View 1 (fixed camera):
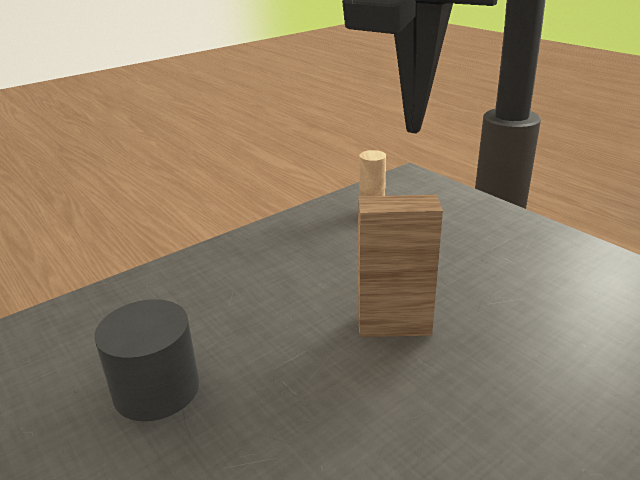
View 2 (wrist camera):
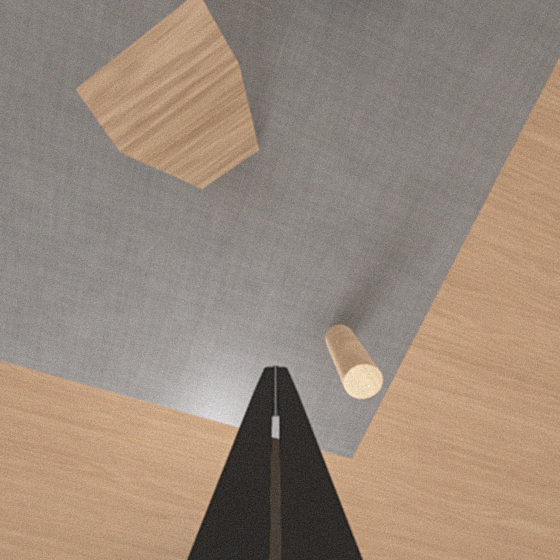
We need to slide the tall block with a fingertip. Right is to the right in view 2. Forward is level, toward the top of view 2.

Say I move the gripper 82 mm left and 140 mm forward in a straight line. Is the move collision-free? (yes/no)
yes
